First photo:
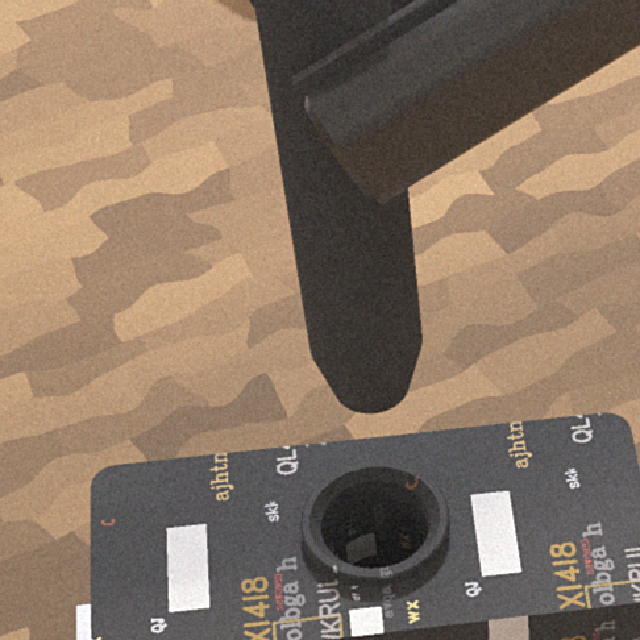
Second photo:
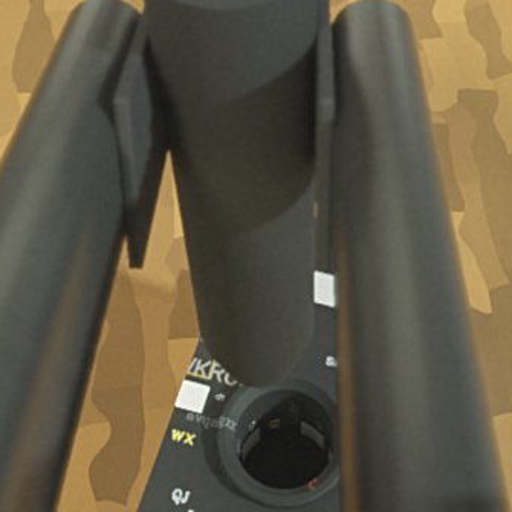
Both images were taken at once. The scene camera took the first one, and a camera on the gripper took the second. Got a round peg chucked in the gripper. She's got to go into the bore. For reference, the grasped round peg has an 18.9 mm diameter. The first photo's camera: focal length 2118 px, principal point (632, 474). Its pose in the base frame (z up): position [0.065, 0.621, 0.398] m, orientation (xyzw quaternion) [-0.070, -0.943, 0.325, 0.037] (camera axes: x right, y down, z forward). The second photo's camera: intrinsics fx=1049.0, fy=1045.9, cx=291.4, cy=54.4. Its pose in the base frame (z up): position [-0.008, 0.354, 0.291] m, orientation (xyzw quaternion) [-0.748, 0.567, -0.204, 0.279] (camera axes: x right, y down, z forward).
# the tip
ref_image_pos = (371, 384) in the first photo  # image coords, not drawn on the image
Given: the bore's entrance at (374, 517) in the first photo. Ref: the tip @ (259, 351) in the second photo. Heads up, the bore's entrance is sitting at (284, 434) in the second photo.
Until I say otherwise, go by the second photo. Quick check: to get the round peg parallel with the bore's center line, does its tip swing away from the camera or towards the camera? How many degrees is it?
Away, 1°

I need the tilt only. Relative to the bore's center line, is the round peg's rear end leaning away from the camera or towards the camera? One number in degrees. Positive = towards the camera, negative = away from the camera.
-1

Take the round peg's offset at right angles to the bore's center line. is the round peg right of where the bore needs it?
no

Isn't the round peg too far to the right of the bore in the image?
No

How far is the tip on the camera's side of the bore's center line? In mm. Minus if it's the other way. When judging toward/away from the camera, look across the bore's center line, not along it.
1.0

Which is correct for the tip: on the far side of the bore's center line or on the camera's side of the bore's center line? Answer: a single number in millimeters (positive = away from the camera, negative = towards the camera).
-1.0
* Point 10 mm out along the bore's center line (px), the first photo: (371, 485)
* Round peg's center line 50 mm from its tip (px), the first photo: (344, 172)
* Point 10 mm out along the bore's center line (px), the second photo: (283, 415)
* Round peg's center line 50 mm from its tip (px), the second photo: (246, 189)
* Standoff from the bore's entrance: 41.7 mm
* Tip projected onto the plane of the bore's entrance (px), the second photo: (266, 440)
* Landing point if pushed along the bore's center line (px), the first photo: (388, 530)
